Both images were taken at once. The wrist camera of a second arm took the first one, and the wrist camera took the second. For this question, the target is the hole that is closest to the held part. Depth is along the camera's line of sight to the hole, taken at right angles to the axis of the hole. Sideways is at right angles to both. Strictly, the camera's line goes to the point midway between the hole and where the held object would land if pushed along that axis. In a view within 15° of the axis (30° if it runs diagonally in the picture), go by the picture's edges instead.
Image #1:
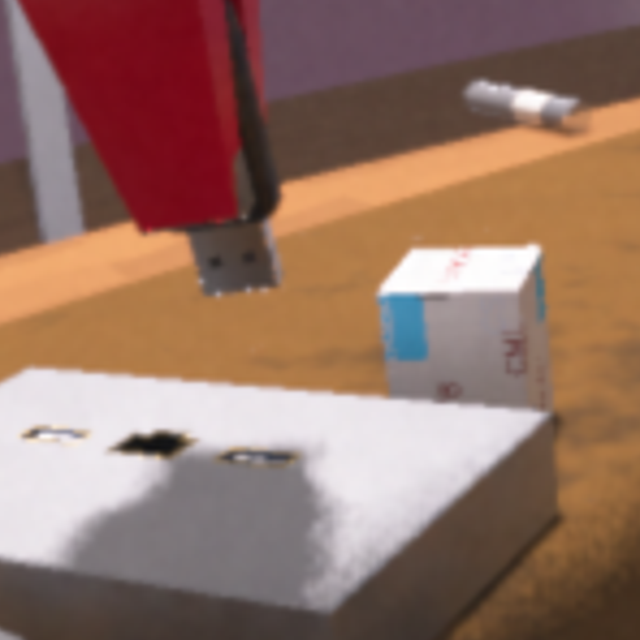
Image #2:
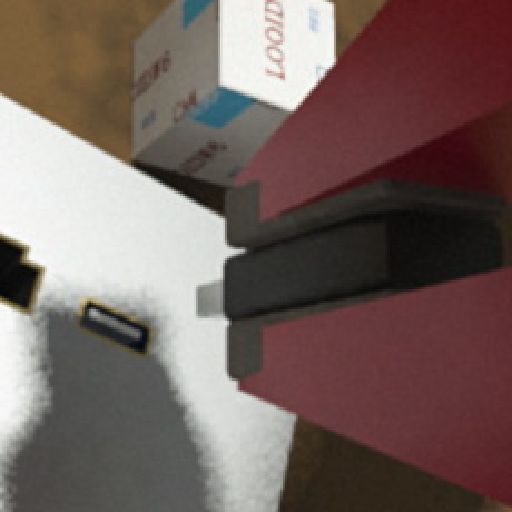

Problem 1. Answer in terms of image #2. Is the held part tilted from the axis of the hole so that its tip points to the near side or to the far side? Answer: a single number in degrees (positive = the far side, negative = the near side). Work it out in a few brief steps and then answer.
Tip at [232, 304]
30 mm back along its center line: [360, 274]
If it were straight, that would be at [372, 234]
The difference has a component of 25.6 px to the near side
At about 6.01 px/mm, that's 25.6 / 6.01 = 4.3 mm
Its rear end leans asin(4.3 / 30) = 8° that way, so its tip points to the far side
=> 8

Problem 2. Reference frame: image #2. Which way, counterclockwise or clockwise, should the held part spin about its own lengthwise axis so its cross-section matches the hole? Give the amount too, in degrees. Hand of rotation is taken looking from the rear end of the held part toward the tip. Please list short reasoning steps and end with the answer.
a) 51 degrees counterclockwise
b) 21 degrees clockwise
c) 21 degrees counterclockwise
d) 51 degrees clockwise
Across its tip, its midline runs from [232, 288] to [233, 320]
Matched to the hole, that would run from [237, 289] to [228, 318]
So it's rolled about 21° counterclockwise
=> b

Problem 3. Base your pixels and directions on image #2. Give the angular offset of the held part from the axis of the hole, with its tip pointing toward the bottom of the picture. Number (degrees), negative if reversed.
-6

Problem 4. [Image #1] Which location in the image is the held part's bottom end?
[243, 286]

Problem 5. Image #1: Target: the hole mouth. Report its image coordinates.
[257, 457]

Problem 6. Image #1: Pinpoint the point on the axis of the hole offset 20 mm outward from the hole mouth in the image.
[240, 340]

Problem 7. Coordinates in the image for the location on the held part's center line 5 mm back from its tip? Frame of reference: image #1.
[236, 257]

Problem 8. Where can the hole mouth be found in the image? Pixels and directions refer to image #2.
[116, 327]

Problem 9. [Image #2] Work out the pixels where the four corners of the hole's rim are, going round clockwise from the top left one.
[86, 299], [151, 329], [144, 355], [78, 326]

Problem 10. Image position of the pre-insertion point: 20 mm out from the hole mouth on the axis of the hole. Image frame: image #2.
[177, 293]

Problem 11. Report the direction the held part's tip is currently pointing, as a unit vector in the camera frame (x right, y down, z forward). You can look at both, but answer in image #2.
[-0.52, 0.01, 0.85]

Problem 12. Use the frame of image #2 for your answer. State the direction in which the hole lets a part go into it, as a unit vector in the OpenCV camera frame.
[-0.58, 0.18, 0.80]

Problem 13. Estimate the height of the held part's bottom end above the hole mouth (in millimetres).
30.1

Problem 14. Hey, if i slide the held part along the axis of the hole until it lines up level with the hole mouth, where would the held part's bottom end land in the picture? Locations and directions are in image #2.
[133, 353]

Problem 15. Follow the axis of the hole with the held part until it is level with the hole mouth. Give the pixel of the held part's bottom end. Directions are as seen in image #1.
[269, 466]

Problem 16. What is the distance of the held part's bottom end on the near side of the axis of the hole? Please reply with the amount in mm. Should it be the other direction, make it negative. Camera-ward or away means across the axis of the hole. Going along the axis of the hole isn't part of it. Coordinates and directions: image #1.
4.9

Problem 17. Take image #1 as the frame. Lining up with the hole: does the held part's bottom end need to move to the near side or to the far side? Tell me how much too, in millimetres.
4.9 mm to the far side
